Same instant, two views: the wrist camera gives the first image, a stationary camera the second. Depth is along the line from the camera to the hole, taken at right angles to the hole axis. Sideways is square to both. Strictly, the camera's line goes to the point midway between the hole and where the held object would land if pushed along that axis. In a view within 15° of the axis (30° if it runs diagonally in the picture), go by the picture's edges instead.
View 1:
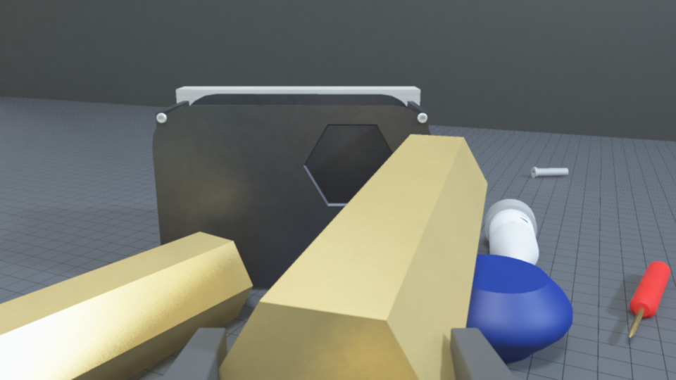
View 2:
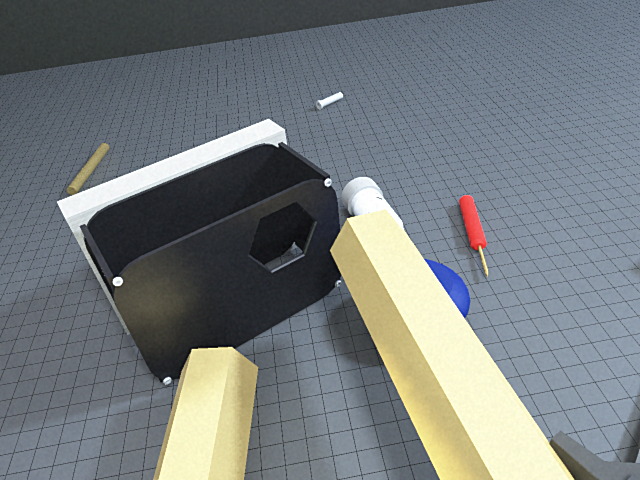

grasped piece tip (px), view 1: (434,179)
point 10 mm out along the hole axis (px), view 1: (352,170)
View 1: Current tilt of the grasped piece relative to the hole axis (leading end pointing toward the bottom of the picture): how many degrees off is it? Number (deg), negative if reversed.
-1.5
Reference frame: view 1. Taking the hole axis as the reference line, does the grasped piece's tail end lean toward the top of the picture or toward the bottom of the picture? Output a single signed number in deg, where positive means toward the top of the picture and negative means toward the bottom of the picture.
-1.5
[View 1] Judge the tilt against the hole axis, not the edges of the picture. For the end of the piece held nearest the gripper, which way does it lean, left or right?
left
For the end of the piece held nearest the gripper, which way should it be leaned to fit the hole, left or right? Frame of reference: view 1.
right
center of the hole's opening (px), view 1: (351,165)
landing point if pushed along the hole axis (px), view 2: (331,211)
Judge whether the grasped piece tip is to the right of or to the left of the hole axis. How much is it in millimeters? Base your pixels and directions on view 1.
right, 32.0 mm
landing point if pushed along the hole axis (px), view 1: (421,162)
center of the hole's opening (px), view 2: (283,238)
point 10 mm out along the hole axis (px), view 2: (293,247)
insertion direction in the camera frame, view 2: [-0.56, -0.49, 0.66]
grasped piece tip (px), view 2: (367,240)
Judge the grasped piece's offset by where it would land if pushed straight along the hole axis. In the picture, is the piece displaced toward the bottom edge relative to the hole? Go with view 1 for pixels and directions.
No
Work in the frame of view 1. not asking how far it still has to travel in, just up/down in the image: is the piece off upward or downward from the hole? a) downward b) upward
b
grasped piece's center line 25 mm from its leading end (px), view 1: (425,197)
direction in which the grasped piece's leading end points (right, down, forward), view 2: [-0.29, -0.62, 0.73]
